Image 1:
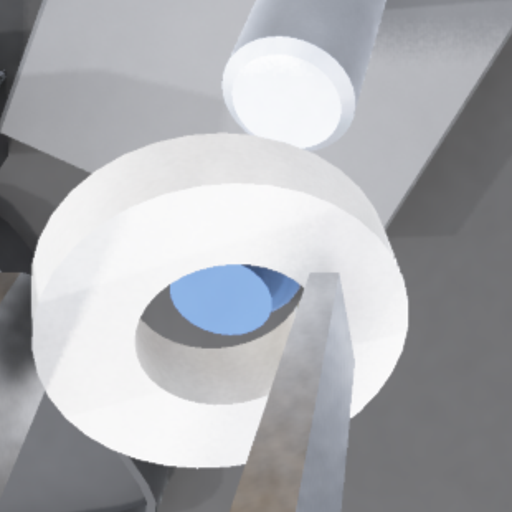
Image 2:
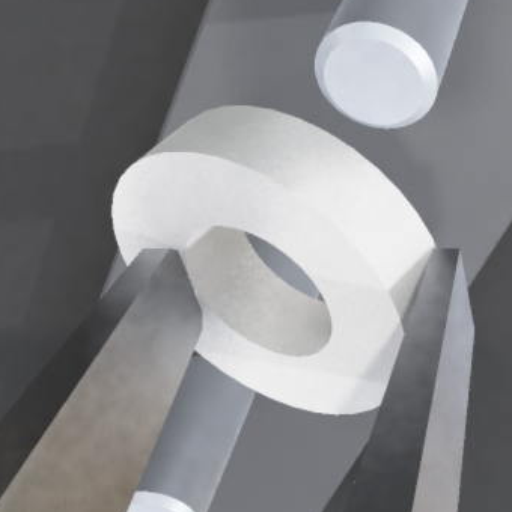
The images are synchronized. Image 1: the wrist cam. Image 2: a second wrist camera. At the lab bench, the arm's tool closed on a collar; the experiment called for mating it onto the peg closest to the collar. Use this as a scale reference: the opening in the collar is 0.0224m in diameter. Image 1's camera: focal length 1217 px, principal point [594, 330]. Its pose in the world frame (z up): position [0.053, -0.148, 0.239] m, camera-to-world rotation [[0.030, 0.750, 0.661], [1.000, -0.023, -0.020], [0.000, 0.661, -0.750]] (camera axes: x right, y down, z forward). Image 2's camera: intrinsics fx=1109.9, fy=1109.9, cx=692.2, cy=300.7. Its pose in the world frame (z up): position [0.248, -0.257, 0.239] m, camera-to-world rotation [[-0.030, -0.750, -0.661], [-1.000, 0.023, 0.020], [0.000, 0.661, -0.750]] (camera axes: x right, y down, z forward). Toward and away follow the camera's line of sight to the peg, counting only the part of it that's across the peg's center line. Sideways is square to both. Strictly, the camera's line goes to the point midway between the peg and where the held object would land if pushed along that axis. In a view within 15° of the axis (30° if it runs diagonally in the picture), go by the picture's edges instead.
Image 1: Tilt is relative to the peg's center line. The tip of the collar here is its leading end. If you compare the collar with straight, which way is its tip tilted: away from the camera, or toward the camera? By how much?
Away from the camera, 9 degrees

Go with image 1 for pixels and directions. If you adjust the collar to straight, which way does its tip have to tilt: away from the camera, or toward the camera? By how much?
Toward the camera, 9 degrees
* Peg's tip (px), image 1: [286, 102]
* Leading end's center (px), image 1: [219, 282]
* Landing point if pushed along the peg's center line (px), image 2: [375, 81]
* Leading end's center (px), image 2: [308, 243]
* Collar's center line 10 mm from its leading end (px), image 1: [229, 329]
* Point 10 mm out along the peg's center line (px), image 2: [360, 114]

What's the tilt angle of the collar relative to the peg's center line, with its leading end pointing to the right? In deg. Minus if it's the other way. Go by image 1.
-18

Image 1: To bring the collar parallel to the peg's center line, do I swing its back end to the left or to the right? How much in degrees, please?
Left, 18 degrees
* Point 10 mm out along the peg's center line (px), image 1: [274, 137]
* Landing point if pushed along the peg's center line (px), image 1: [284, 103]

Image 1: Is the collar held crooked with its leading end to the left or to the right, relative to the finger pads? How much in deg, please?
Left, 20 degrees
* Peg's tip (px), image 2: [373, 82]
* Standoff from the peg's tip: 44.6 mm
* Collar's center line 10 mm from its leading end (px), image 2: [265, 286]
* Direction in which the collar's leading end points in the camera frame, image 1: [-0.34, -0.62, 0.71]
